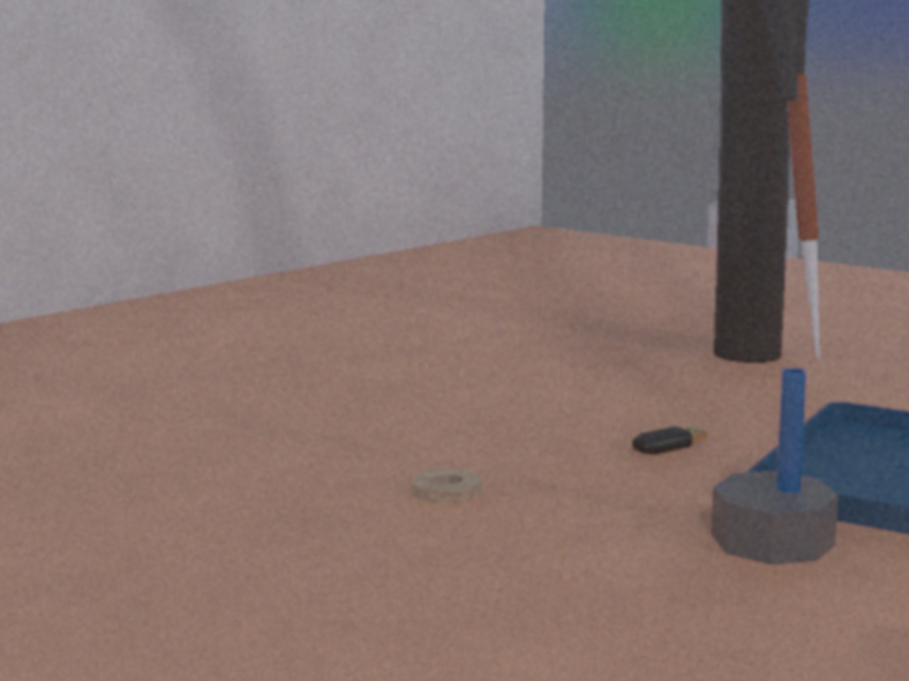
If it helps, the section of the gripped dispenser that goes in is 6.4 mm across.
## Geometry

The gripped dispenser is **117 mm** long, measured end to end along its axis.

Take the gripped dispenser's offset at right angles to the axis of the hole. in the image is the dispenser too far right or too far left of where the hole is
too far right
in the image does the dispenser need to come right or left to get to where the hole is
left
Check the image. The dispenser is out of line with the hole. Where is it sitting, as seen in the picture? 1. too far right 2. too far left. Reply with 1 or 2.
1
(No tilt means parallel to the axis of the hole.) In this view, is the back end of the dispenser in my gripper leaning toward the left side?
Yes
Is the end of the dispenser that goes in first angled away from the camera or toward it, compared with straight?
toward
